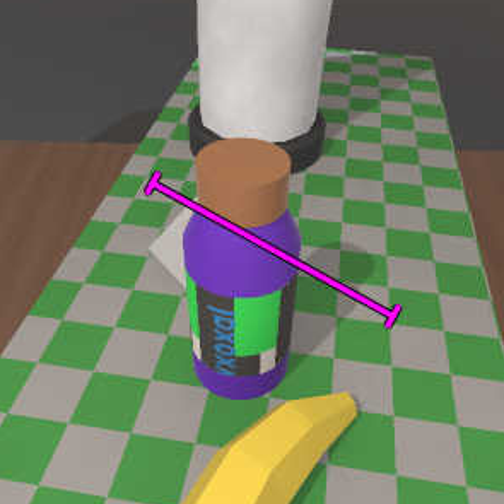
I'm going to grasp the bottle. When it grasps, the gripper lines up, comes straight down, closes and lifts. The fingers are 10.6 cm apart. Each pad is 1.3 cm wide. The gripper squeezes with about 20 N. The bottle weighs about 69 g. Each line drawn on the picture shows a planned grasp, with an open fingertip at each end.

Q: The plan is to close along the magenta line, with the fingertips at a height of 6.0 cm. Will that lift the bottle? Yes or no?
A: Yes
